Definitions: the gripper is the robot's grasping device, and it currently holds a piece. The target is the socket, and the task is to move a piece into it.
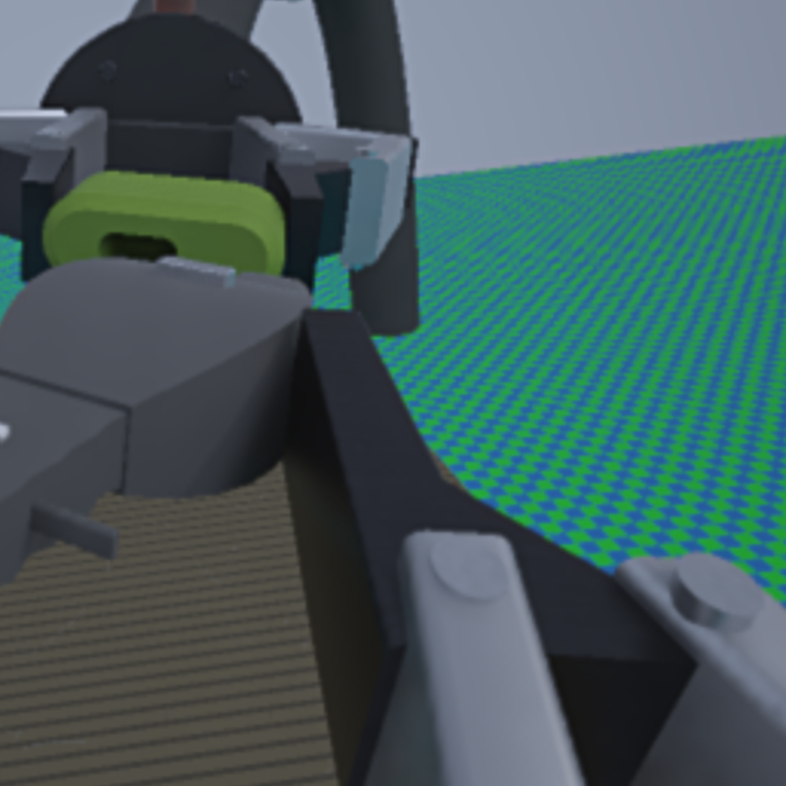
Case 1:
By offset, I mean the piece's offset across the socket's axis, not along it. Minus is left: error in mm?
22.6 mm

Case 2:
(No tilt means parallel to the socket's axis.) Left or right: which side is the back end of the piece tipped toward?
Left

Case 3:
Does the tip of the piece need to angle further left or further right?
Further left

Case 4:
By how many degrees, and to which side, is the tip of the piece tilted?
18° to the right
